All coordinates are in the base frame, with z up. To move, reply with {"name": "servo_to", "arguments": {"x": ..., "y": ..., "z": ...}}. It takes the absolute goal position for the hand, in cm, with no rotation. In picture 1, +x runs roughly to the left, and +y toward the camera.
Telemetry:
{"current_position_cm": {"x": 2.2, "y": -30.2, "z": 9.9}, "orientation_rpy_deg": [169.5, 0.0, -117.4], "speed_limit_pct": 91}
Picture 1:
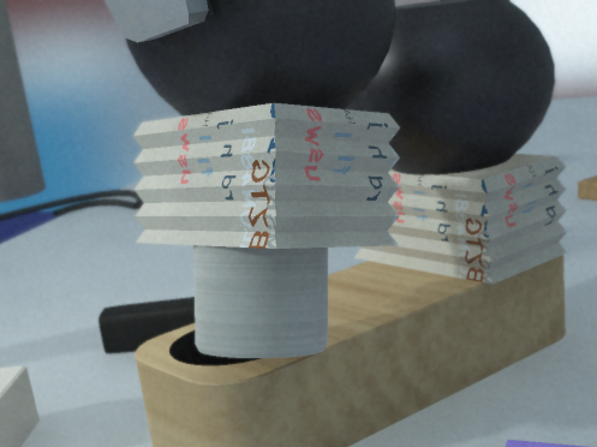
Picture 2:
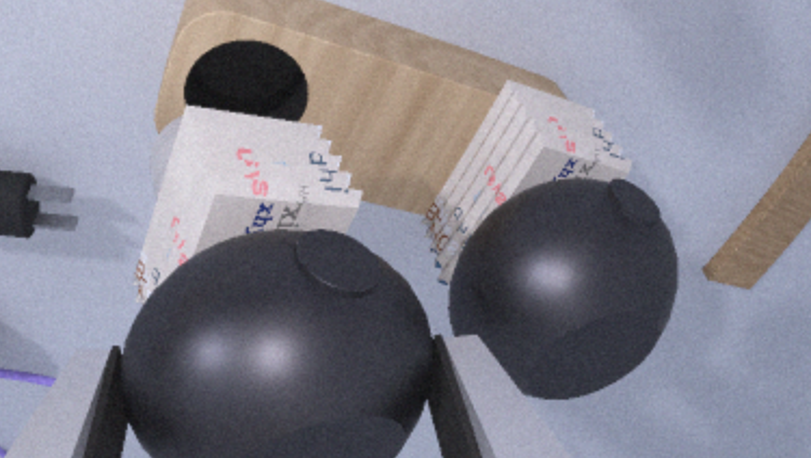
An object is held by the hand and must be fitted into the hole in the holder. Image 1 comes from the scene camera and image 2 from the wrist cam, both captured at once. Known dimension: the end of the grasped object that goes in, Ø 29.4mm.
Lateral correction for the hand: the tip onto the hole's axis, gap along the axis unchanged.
{"name": "servo_to", "arguments": {"x": 3.0, "y": -32.0, "z": 9.9}}
